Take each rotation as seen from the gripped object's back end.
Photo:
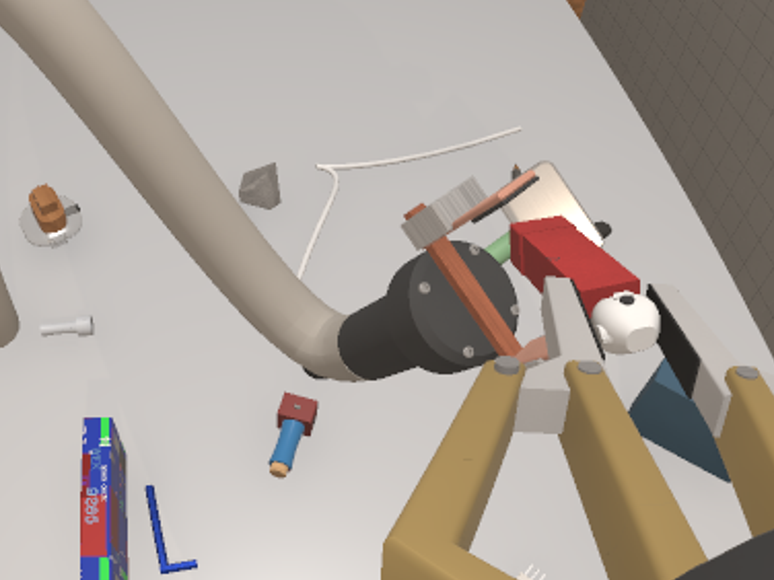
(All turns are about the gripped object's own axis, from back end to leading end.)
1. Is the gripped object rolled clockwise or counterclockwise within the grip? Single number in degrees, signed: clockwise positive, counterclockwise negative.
-10
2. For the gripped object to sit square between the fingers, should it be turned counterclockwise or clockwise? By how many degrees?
Clockwise, 10°
